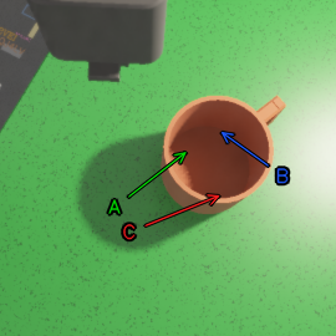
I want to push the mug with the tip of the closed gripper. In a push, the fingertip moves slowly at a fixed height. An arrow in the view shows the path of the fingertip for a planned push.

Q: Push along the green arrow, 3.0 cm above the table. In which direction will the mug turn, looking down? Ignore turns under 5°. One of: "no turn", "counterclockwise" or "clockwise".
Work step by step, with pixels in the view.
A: The push goes from [128, 196] to [185, 152].
In the view, it goes mostly right.
The center of mass is at [216, 156].
The push's line passes above the center of mass.
Pushing right, above the center of mass, turns it clockwise.
Answer: clockwise
